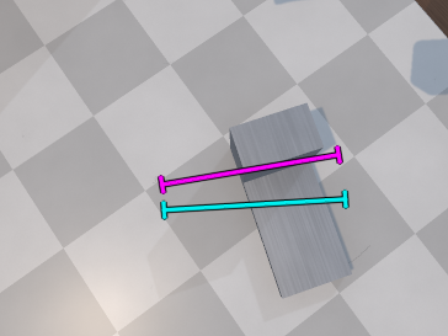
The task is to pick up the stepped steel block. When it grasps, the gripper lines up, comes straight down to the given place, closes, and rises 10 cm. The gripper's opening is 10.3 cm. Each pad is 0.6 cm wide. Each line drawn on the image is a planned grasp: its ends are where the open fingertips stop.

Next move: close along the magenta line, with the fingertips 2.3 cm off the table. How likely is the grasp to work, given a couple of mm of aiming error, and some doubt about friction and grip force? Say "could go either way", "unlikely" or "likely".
likely
